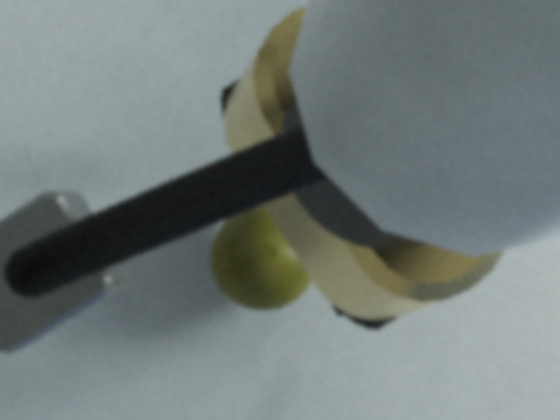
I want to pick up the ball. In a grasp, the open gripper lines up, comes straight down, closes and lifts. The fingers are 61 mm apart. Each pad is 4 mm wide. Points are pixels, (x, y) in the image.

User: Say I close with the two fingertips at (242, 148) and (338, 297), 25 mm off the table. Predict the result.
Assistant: It slips out as the fingers close.
